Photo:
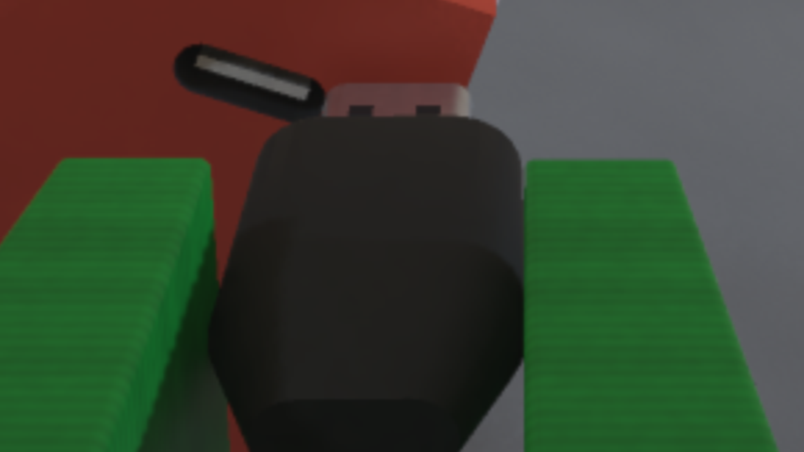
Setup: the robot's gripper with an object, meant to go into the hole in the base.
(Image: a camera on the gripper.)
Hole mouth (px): [250, 84]
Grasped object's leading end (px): [399, 101]
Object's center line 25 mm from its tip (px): [358, 403]
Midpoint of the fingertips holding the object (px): [372, 316]
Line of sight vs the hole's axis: 29.7°
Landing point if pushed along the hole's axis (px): [400, 86]
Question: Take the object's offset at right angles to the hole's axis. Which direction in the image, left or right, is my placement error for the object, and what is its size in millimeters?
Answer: Right, 8.5 mm
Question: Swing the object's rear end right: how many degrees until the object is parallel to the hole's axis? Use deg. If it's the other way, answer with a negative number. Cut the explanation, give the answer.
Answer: 0.0
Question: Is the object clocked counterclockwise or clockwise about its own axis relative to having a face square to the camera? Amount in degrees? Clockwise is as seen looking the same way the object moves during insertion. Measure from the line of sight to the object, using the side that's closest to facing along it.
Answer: Counterclockwise, 7.8°
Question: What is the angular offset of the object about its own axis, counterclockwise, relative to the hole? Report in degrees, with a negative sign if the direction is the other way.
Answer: 19.9
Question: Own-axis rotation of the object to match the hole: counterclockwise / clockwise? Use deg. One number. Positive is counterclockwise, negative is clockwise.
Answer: -19.9
